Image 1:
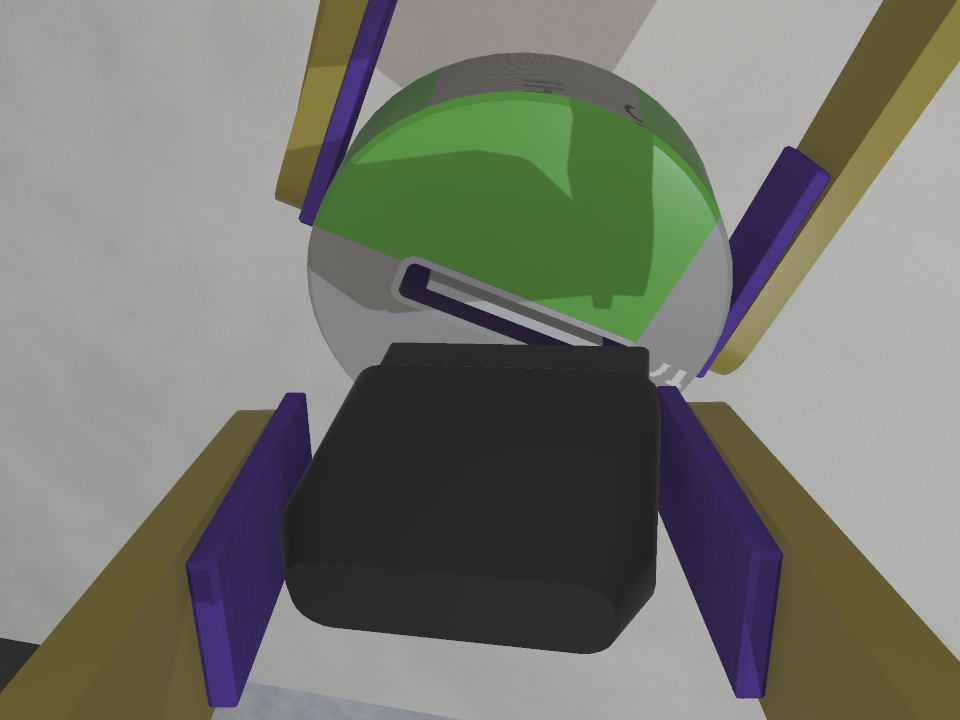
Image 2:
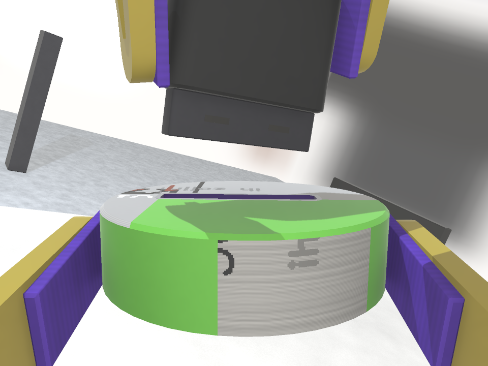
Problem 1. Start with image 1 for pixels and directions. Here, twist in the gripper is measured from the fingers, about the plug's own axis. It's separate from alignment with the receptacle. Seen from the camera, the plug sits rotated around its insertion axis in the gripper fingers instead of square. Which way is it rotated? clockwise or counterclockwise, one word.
counterclockwise
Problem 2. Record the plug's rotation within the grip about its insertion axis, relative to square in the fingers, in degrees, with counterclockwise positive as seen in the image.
+6°
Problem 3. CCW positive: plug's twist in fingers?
+6°
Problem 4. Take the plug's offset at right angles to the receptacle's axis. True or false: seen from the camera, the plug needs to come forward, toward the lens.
False
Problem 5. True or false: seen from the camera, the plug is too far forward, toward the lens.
True
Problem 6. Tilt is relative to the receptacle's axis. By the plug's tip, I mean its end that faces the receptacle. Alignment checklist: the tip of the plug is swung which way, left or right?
right
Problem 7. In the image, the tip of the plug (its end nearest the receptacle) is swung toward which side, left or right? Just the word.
right
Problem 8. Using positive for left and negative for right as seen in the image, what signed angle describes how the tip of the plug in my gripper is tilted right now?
-7°
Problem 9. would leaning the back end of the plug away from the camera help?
yes
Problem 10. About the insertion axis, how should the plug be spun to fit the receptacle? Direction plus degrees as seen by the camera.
CW 29°
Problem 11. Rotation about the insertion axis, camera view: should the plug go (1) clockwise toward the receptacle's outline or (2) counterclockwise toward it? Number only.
1
